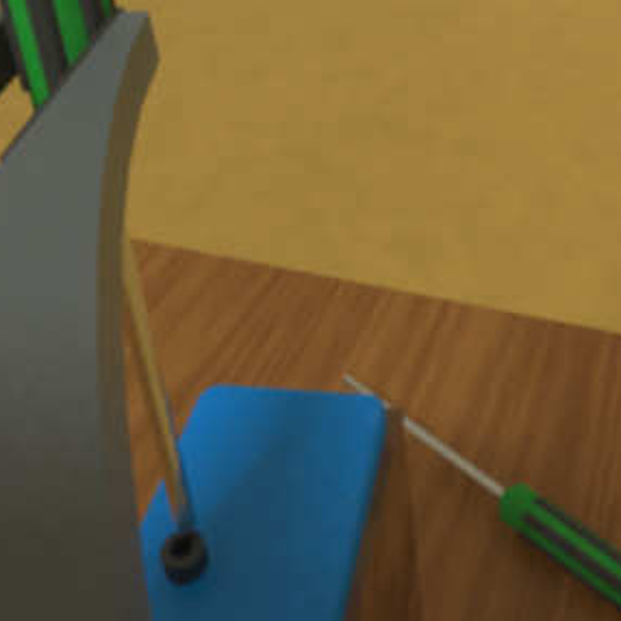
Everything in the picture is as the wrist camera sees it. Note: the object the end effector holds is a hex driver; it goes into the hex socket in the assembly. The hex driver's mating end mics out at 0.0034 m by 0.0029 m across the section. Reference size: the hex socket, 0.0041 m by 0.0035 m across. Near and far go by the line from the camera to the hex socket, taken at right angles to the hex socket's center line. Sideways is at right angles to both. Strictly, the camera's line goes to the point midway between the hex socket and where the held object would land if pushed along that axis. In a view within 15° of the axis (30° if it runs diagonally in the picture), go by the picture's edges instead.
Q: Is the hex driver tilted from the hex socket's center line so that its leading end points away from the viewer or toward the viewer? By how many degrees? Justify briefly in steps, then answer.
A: Leading end at [187, 528]
50 mm back along its center line: [124, 271]
If it were straight, that would be at [118, 312]
The difference has a component of 40.7 px away from the viewer
At about 4.7 px/mm, that's 40.7 / 4.7 = 8.7 mm
Its top leans asin(8.7 / 50) = 10° that way, so its leading end points toward the viewer
=> toward, 10 deg
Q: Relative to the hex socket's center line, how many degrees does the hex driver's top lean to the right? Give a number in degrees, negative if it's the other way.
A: 3
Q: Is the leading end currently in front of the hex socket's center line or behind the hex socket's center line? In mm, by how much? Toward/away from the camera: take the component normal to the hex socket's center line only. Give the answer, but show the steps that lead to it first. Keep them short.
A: Leading end at [187, 528], hex socket at [181, 547]
Gap along the axis ≈ 0.4 mm
Pushed straight in, it lands at [187, 530]
Its miss has a component of 12.6 px away from the viewer
Scale that way ≈ 5.27 px/mm
Offset = 12.6 / 5.27 = 2.4 mm
=> behind, 2.4 mm
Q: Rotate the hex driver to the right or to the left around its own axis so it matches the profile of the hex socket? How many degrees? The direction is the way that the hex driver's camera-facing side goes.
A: Unclear from this view: somewhere between 15 deg left and 14 deg right. A closer look or another angle would help.
